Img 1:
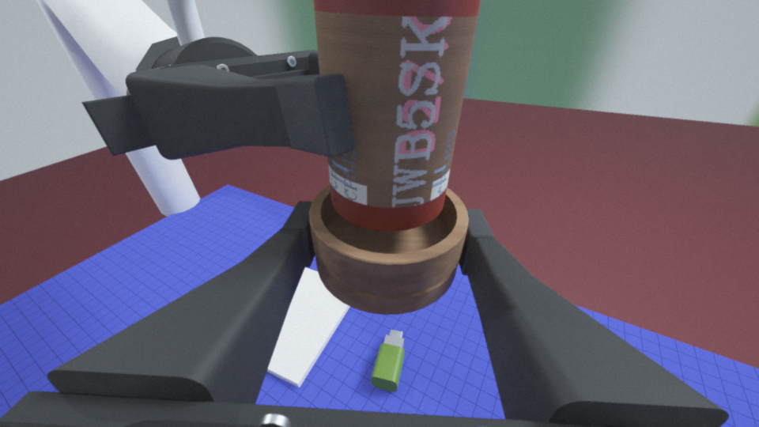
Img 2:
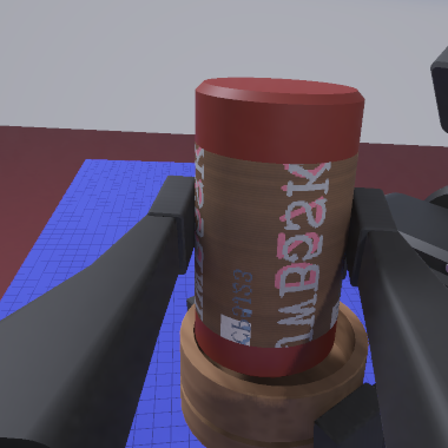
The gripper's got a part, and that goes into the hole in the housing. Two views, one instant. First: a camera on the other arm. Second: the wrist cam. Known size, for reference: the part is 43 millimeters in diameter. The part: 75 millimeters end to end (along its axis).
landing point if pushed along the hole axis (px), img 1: (387, 200)
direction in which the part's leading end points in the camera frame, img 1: [-0.03, 0.80, 0.60]

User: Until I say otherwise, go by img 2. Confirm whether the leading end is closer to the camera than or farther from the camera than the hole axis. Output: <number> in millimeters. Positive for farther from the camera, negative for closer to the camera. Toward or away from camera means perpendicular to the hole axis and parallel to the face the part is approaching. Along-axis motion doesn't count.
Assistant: -3

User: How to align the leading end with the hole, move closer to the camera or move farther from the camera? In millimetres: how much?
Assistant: farther, 3 mm
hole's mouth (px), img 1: (388, 206)
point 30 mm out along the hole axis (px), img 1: (392, 129)
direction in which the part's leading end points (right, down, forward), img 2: [-0.05, 0.94, 0.33]
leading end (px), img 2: (264, 332)
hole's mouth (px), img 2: (274, 327)
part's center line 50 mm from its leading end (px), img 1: (393, 55)
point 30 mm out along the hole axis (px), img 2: (280, 241)

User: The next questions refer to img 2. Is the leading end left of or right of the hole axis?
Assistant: left
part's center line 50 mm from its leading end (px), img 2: (274, 179)
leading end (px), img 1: (387, 199)
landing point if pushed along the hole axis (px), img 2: (264, 332)
